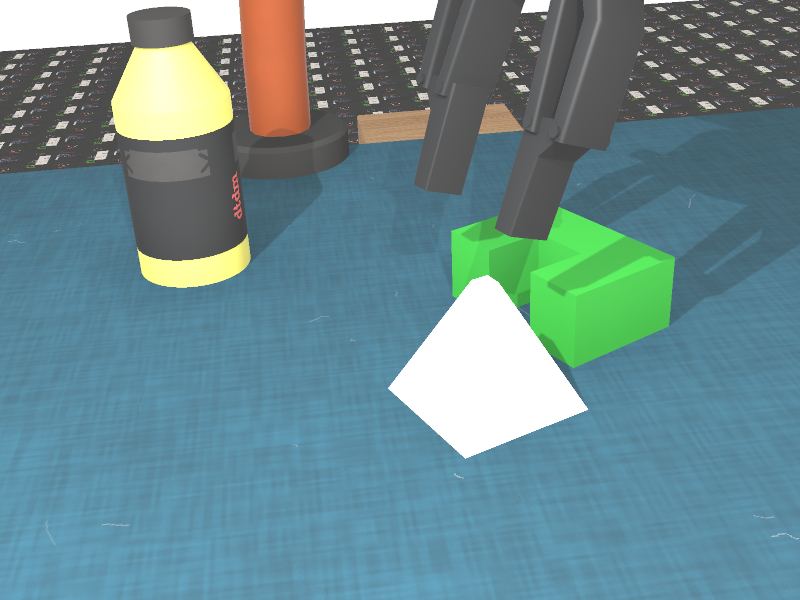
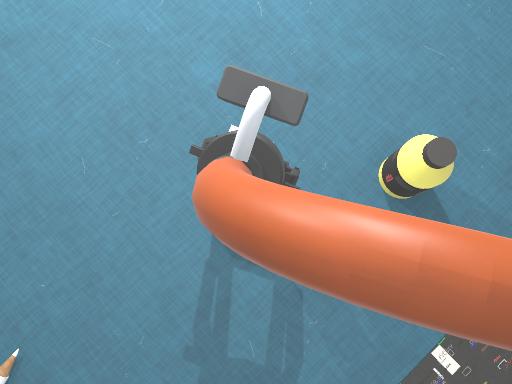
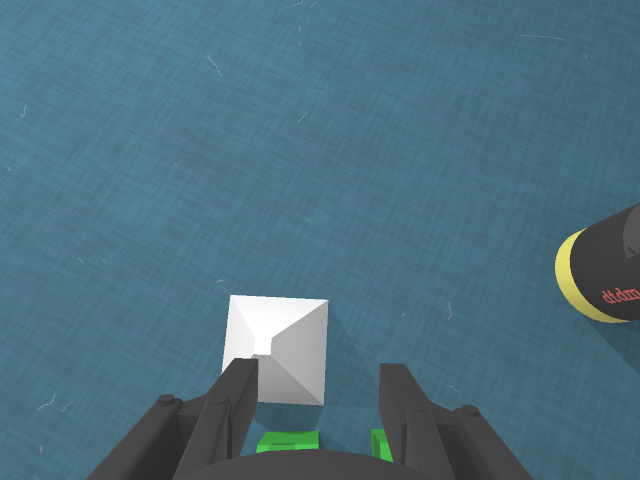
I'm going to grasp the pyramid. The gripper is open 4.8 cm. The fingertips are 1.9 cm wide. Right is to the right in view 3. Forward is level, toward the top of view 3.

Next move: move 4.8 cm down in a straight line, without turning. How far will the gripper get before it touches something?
About 2.5 cm
